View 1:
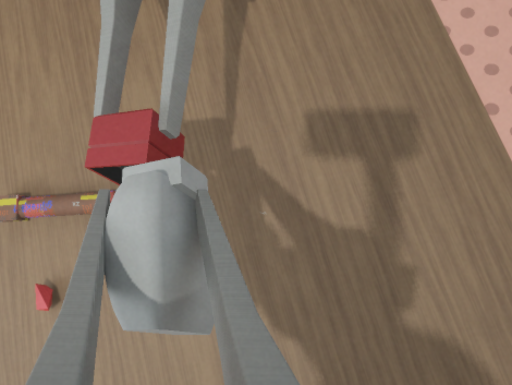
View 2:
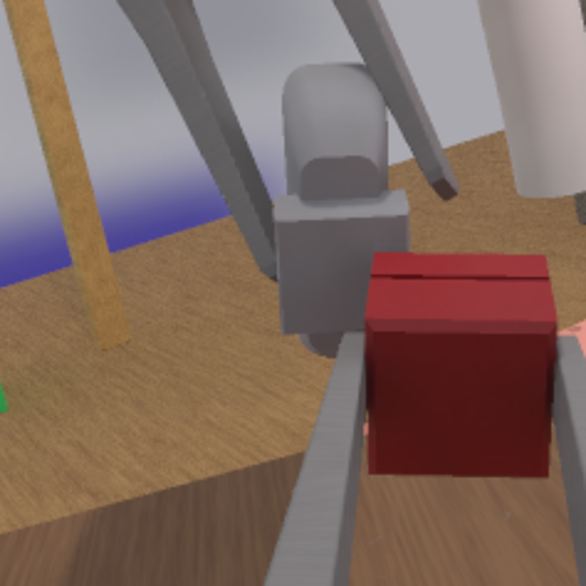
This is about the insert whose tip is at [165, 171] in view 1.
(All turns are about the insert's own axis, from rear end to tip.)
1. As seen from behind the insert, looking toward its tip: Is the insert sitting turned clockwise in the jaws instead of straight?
no

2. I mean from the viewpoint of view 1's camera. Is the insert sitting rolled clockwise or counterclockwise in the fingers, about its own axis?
counterclockwise

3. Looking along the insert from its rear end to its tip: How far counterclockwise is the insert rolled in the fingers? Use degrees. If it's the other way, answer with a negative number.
30.0

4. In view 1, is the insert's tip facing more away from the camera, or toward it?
away
